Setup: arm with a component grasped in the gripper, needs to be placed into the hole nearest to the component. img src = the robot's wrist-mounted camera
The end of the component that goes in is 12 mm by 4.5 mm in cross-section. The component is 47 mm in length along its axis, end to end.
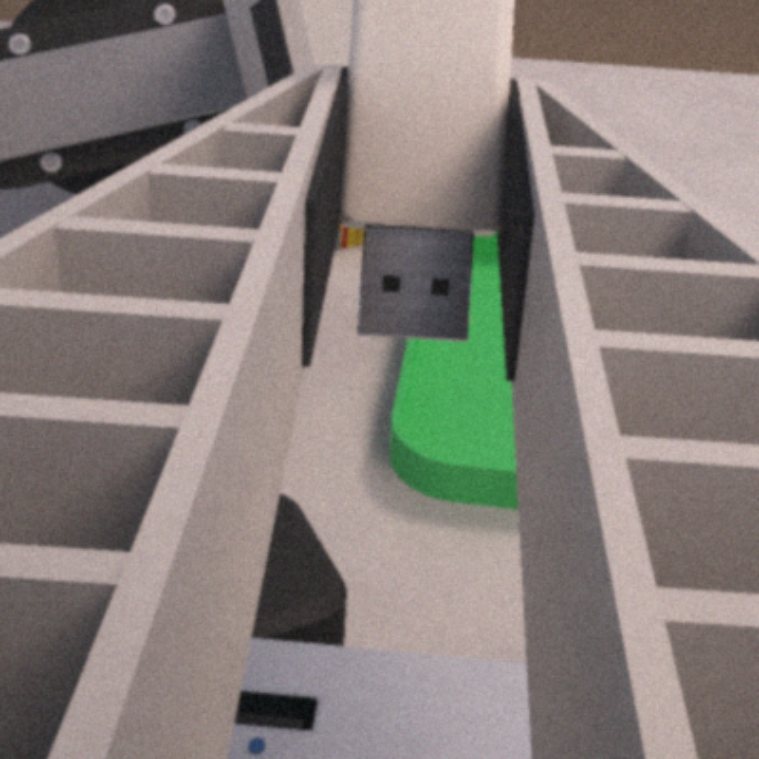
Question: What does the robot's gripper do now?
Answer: Tilt the component's back end 32° nearer to the camera, pivoting on its leading end. Move the component 1.5 cm to the left and 0.6 cm nearer to the camera. Then push it straight in.

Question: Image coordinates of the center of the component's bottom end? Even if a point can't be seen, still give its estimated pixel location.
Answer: (412, 338)

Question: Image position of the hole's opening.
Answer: (265, 709)

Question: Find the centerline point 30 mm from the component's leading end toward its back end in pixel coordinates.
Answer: (429, 69)

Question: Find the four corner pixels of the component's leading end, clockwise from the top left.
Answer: (356, 335), (358, 335), (466, 341), (468, 342)

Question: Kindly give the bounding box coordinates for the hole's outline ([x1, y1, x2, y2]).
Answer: [209, 688, 318, 731]

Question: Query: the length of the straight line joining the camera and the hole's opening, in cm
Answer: 15.5 cm

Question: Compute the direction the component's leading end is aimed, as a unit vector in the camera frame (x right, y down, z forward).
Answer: [-0.06, 0.99, -0.12]

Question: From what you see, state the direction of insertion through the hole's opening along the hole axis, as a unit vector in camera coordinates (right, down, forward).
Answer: [-0.07, 0.90, 0.43]

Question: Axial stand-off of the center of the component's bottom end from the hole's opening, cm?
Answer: 5.0 cm

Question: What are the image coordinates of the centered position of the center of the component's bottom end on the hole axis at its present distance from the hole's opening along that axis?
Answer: (267, 365)

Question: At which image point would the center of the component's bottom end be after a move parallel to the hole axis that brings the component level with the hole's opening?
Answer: (388, 671)

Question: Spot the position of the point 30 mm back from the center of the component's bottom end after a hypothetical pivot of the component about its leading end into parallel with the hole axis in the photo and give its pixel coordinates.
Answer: (431, 78)

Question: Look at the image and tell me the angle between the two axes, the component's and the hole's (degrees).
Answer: 32°
